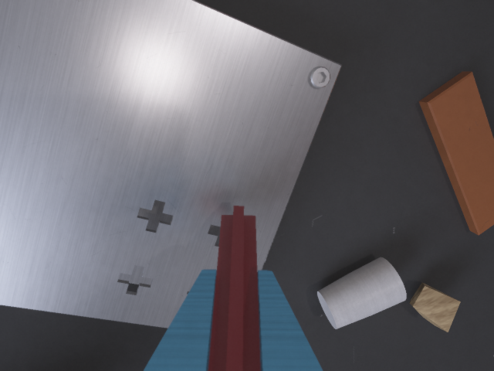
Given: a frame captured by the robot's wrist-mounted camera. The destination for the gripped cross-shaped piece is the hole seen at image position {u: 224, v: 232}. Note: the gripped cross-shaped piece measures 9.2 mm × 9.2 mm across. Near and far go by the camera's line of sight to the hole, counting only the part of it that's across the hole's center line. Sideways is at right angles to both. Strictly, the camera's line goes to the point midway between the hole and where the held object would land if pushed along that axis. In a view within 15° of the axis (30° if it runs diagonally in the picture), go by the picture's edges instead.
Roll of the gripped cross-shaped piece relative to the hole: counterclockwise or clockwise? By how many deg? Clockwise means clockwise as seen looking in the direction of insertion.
20 degrees counterclockwise
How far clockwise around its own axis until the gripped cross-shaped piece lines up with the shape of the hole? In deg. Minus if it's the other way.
20
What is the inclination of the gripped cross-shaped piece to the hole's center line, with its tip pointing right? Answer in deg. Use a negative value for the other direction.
18
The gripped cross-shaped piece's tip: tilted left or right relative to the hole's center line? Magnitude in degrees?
18 degrees right
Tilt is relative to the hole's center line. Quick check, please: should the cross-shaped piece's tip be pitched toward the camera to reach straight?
No
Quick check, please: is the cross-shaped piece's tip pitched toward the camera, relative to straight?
Yes
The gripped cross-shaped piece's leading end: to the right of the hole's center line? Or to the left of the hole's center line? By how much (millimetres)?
5.2 mm right
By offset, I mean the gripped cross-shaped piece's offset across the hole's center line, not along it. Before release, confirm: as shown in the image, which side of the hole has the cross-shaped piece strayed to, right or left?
Right
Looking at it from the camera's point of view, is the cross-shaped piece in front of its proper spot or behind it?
front
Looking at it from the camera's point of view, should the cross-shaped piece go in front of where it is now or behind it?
behind
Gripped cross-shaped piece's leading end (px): (238, 219)
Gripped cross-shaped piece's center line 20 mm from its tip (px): (236, 276)
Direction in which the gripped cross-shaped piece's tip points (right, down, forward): [-0.01, -0.57, 0.82]
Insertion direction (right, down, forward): [-0.24, -0.29, 0.93]
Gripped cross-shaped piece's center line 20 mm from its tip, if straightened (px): (257, 253)
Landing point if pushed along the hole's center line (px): (233, 209)
